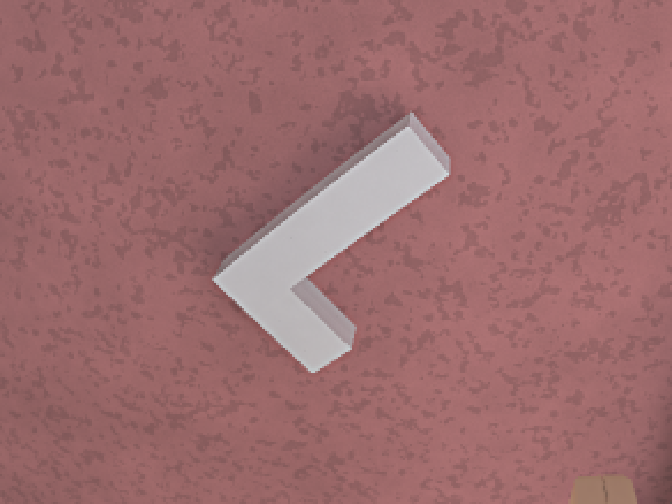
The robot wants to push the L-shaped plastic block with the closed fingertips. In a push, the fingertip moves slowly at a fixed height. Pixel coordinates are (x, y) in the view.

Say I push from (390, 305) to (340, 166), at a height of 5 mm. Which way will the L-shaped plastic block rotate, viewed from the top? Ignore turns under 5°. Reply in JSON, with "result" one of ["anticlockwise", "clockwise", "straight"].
{"result": "anticlockwise"}
